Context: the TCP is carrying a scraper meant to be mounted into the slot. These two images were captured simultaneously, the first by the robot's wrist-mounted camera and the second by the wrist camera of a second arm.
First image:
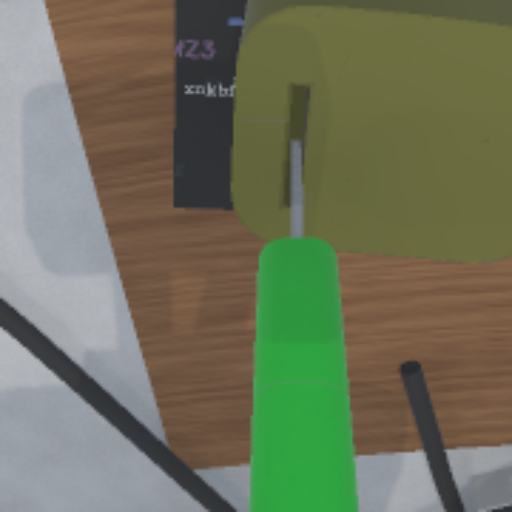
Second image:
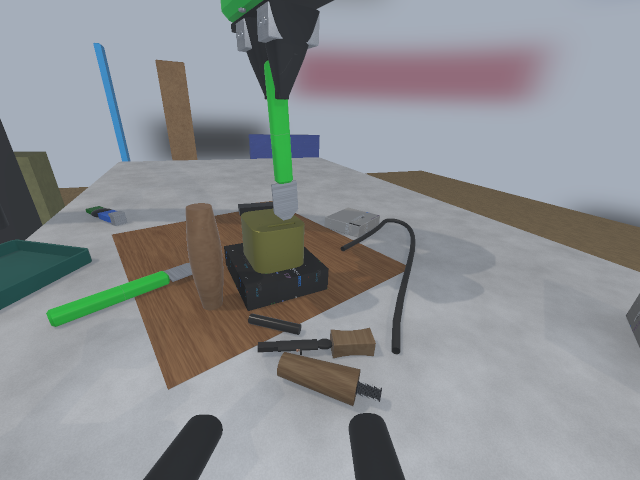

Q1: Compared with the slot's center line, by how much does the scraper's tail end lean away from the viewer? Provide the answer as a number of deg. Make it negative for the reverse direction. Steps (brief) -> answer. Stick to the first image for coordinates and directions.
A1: Tip at (295, 184)
50 mm back along its center line: (299, 331)
If it were straight, that would be at (292, 351)
The difference has a component of 19.2 px toward the viewer
At about 5.72 px/mm, that's 19.2 / 5.72 = 3.4 mm
Its tail end leans asin(3.4 / 50) = 4° that way, so its tip points away from the viewer
Answer: -4
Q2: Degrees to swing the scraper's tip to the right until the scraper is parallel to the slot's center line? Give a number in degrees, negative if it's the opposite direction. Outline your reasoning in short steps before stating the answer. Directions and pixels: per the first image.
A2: Tip at (295, 184)
50 mm back along its center line: (299, 331)
If it were straight, that would be at (292, 351)
The difference has a component of 6.3 px to the right
At about 7.25 px/mm, that's 6.3 / 7.25 = 0.9 mm
Its tail end leans asin(0.9 / 50) = 1° that way, so its tip points to the left
Answer: +1
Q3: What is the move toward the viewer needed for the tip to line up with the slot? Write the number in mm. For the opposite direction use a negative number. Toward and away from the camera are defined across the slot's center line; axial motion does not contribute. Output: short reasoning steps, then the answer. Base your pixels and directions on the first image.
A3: The first image: tip at (295, 184), slot at (296, 150)
The second image: tip at (287, 219), slot at (282, 224)
Let g be the gap along the axis, d the offset away from the first image's camera, and s the offset to the right in the first image
s ≈ 0.0 mm
In the first image it looks 6.4 mm out along the axis: 0.44 g + 0.9 d = 6.4
In the second image it looks 4.7 mm out along the axis: 0.93 g + 0.15 d + 0.33 s = 4.7
Solving: g = 4.2 mm, d = 5.0 mm
Answer: +5.0
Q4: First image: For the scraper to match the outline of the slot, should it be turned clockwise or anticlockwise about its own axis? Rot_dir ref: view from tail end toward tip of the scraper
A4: clockwise
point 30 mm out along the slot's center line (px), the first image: (294, 232)
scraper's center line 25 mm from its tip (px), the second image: (284, 192)
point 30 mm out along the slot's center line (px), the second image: (281, 192)
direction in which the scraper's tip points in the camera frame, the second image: [0.03, 0.90, 0.44]
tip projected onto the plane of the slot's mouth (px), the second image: (287, 223)
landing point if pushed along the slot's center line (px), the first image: (295, 174)
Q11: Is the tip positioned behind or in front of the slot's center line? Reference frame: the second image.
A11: behind
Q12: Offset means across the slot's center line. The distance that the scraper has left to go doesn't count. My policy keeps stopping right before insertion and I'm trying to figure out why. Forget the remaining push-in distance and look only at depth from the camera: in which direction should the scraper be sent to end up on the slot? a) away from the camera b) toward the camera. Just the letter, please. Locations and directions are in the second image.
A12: b
